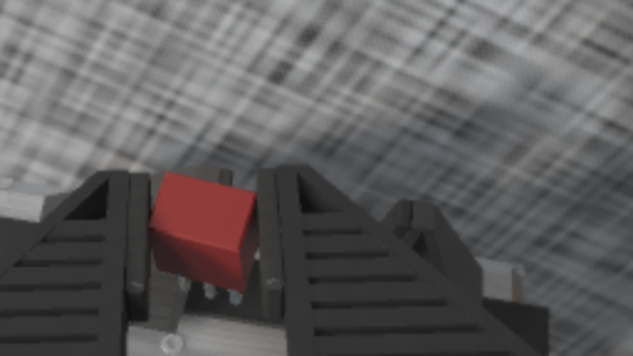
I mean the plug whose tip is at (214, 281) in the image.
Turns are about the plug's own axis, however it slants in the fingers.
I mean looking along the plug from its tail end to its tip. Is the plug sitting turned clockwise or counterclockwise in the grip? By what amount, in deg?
Clockwise, 18°
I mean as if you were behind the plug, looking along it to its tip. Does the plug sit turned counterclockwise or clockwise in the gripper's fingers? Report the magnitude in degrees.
Clockwise, 18°
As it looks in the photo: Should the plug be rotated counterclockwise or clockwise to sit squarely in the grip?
Counterclockwise
